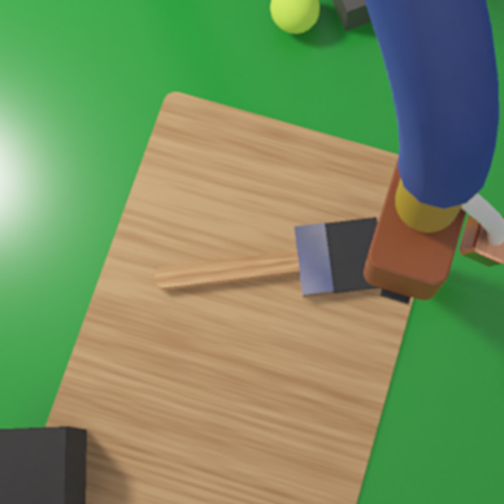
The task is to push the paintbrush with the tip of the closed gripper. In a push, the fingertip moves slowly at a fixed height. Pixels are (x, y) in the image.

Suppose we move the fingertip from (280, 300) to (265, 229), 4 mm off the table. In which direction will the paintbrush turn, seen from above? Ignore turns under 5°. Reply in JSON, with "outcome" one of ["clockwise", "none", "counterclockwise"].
{"outcome": "clockwise"}

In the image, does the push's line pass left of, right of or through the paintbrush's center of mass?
Left of it

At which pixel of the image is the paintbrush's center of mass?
(298, 262)
